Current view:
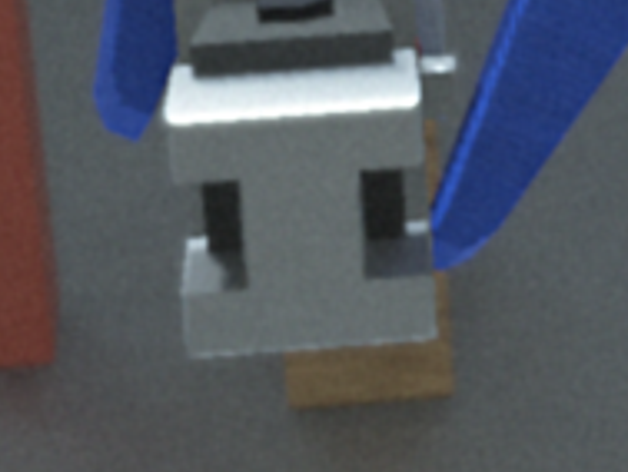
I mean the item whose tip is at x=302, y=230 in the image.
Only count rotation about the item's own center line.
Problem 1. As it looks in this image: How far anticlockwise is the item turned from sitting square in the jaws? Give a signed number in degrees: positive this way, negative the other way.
28.1
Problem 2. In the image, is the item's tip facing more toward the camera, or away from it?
Toward
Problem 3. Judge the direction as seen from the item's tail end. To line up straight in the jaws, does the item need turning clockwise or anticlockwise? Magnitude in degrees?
28.1° anticlockwise
